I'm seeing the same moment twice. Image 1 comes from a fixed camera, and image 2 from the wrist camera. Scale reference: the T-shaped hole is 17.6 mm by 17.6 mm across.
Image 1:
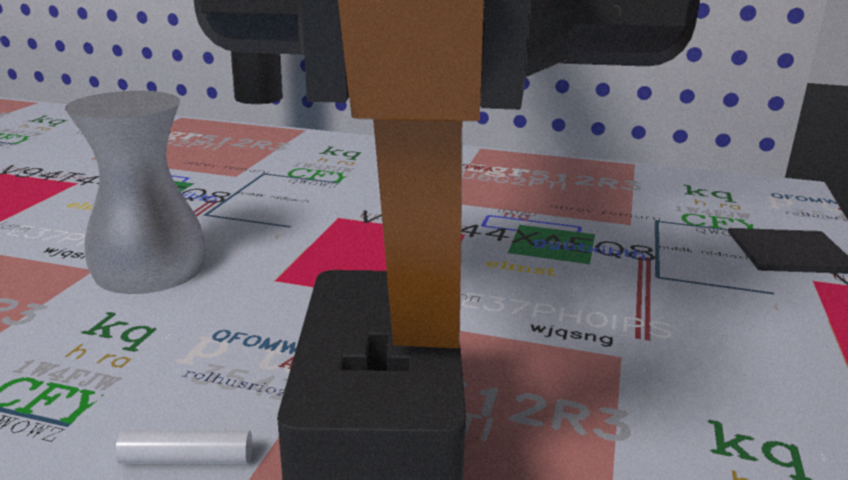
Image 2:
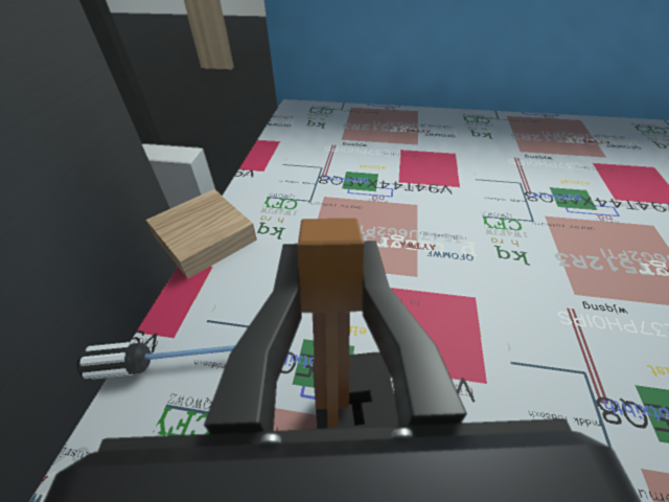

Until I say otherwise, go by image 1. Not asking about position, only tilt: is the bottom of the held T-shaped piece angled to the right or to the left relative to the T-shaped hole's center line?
Right
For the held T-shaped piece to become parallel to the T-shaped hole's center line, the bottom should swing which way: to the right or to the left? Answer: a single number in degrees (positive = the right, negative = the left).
-3.0
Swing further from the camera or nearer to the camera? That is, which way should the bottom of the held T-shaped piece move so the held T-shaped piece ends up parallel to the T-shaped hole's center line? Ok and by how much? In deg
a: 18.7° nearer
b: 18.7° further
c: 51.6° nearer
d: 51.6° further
a
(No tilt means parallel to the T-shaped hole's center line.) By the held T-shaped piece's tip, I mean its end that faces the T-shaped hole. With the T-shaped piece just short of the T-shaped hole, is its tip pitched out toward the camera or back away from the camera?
Back away from the camera
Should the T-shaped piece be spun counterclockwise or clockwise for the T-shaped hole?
Counterclockwise
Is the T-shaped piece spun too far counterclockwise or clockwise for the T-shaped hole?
Clockwise
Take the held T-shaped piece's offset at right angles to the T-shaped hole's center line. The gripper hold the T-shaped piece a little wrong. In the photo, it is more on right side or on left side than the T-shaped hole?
Right side
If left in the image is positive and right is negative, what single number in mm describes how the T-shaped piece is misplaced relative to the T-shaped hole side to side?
-14 mm
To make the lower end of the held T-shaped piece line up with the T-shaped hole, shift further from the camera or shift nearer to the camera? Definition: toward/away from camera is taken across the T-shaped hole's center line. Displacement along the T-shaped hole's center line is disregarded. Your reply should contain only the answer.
Nearer
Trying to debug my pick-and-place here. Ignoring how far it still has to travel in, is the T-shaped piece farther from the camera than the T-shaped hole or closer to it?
Farther
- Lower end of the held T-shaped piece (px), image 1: (428, 321)
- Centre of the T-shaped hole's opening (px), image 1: (377, 350)
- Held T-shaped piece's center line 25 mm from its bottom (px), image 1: (426, 255)
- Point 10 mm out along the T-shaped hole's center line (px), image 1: (376, 318)
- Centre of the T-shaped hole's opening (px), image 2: (357, 408)
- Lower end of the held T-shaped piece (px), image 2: (332, 412)
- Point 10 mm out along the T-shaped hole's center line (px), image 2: (357, 400)
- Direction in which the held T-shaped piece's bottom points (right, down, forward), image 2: [0.01, 0.89, 0.45]
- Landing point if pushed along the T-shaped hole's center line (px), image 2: (332, 417)
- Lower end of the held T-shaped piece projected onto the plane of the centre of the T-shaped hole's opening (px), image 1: (428, 344)
